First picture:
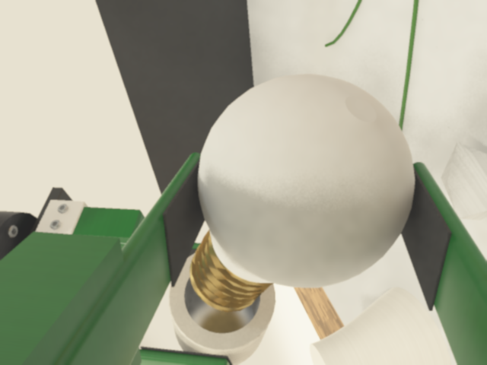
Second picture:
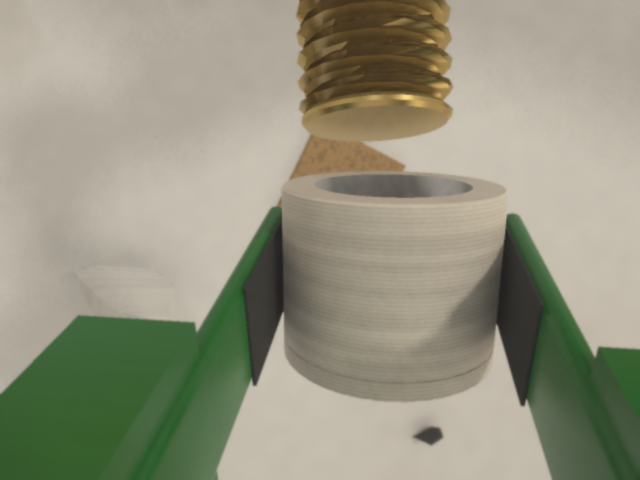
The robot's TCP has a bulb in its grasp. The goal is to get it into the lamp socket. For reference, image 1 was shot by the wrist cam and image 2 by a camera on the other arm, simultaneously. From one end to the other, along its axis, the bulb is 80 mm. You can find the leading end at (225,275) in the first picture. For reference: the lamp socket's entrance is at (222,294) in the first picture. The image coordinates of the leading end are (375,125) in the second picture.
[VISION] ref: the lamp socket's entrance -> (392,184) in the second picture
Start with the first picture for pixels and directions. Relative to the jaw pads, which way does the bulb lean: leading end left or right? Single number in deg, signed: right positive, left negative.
-25.5
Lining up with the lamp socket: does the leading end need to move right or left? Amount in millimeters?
left, 0.2 mm
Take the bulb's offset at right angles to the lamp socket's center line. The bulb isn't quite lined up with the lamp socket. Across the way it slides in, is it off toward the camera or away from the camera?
away
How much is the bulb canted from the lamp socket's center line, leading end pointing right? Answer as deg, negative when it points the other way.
-16.3
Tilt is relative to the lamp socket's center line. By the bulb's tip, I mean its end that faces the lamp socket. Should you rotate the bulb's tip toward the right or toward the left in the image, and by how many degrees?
Toward the right, 16.3°
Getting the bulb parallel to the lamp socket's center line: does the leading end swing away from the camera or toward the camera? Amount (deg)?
away, 3.4°
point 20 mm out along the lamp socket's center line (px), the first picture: (224,272)
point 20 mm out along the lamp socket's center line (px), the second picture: (396,61)
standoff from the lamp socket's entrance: 9.8 mm
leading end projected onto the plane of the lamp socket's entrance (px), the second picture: (374,183)
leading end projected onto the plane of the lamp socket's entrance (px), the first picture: (224,285)
